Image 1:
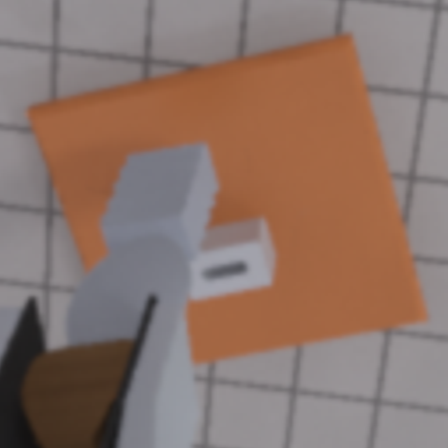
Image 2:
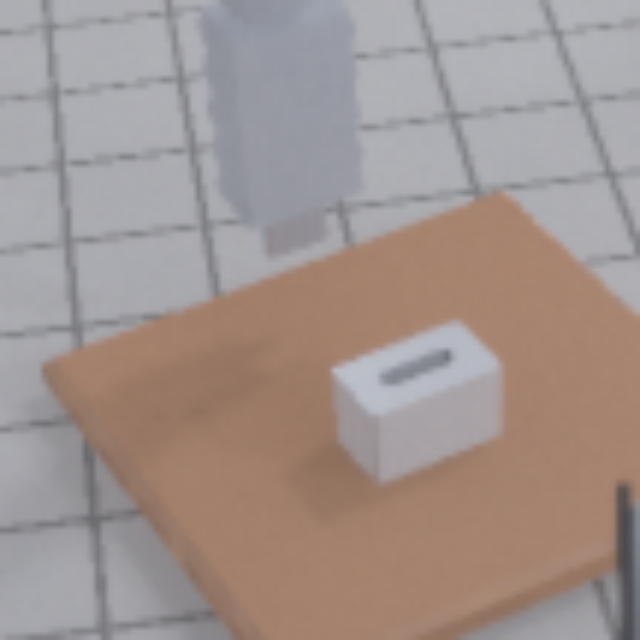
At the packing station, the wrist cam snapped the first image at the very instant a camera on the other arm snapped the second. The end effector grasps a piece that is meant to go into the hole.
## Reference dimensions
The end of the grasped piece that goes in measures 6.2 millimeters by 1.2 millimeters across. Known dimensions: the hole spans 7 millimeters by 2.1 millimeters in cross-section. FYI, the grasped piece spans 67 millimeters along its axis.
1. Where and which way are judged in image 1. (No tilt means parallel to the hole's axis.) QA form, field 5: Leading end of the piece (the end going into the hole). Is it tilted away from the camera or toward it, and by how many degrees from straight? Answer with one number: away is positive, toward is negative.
-2°
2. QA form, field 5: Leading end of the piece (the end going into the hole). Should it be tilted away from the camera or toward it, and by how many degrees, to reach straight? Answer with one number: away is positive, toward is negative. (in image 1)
2°
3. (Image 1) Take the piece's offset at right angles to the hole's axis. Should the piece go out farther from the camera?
Yes
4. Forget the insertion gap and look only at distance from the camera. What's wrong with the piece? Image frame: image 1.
Too close to the camera.
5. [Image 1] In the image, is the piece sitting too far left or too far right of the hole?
Left
